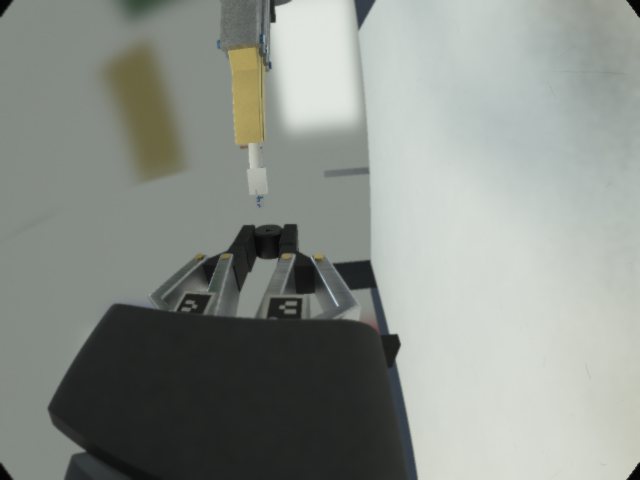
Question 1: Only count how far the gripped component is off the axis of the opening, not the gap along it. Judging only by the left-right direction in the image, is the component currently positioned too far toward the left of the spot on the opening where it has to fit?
Yes
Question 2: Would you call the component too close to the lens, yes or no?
Yes
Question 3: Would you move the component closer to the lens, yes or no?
No
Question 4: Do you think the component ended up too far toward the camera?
Yes
